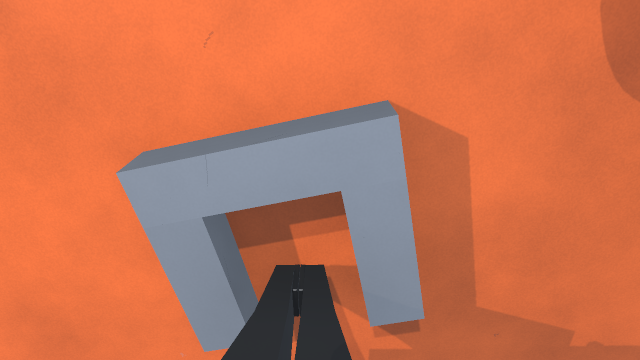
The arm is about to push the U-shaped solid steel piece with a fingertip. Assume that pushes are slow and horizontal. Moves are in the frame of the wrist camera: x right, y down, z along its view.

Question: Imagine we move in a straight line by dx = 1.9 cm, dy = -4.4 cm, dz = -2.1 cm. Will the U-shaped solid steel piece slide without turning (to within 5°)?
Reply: No

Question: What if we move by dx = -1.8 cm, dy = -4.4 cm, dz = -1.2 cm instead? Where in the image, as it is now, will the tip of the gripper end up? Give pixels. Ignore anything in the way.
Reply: (247, 158)

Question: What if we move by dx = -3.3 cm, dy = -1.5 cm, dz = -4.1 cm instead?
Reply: (168, 260)
